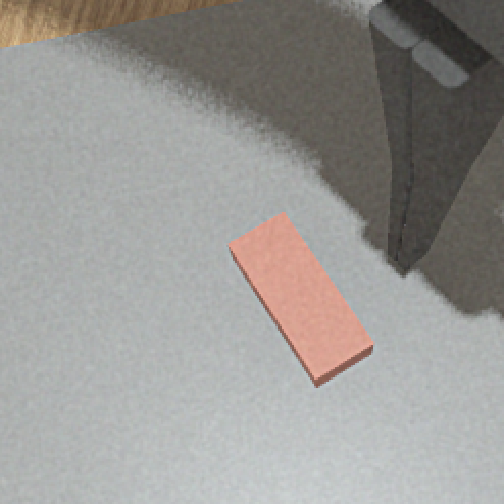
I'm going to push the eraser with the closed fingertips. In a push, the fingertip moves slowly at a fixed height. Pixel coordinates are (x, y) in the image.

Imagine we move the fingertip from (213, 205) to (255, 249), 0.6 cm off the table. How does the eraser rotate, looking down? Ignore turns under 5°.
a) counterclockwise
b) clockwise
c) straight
c
